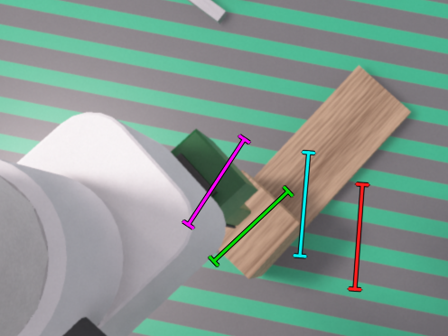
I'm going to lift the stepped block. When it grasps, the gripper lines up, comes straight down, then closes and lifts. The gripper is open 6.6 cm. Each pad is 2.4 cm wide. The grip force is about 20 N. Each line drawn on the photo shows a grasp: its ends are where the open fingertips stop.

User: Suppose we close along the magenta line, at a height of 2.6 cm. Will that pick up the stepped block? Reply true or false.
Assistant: false
